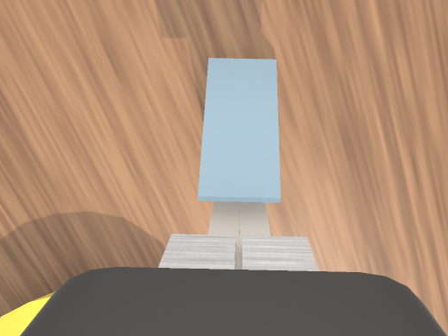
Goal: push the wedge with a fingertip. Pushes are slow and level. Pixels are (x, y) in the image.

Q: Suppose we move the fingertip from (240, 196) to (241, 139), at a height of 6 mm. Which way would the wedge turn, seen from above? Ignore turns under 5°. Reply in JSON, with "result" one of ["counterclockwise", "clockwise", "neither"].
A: {"result": "neither"}
